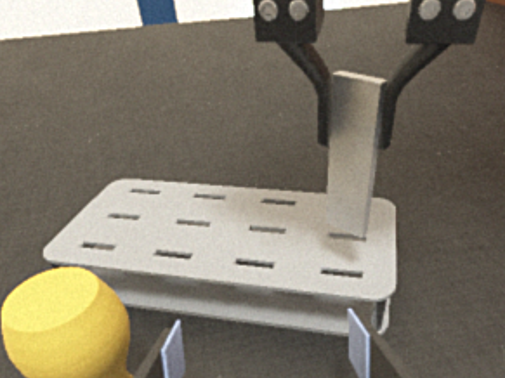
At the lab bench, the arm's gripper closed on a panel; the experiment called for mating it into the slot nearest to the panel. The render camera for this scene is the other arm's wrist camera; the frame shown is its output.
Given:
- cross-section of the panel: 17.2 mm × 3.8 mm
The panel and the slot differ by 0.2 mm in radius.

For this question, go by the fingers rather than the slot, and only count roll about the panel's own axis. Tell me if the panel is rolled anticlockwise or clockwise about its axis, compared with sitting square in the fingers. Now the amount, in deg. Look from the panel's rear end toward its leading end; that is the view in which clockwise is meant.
Clockwise, 28°

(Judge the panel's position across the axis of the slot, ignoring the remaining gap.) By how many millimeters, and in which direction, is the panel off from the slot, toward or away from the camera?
5 mm away from the camera

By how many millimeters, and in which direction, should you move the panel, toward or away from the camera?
5 mm toward the camera

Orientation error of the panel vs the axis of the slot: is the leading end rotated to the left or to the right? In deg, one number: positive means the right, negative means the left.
0

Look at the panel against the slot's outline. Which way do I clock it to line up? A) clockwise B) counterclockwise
B
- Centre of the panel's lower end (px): (346, 228)
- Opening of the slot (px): (342, 271)
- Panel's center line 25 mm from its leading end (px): (350, 172)
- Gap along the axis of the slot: 19 mm
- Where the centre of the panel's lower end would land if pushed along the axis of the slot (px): (343, 264)
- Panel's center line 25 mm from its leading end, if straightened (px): (350, 172)
